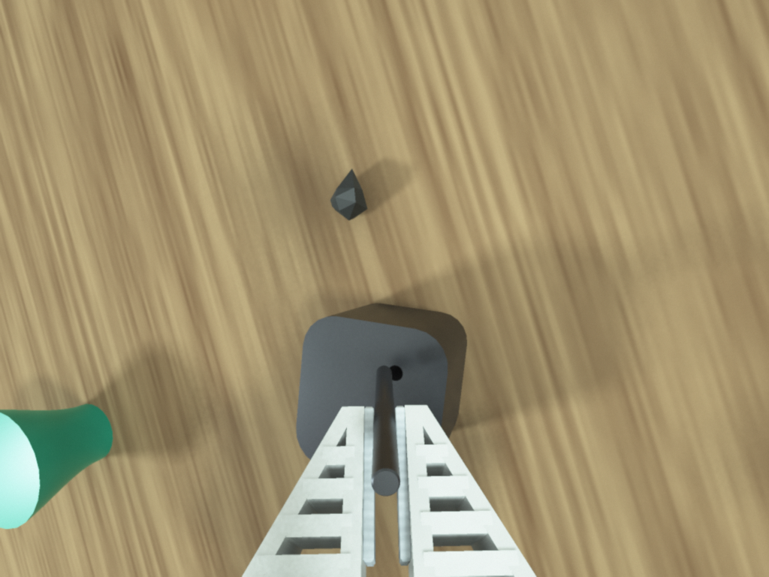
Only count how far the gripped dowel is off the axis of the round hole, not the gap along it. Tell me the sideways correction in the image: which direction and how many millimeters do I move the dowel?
Right, 1.4 mm
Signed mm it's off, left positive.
1.4 mm
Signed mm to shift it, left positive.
-1.4 mm
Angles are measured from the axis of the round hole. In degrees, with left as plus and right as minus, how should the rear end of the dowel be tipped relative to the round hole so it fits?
+18.4°
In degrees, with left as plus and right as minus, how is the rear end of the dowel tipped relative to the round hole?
-18.4°
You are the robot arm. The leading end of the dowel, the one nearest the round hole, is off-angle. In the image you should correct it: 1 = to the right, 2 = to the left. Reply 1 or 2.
1
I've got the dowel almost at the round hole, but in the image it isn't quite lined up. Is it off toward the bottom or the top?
top
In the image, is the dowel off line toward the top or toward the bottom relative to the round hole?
Toward the top
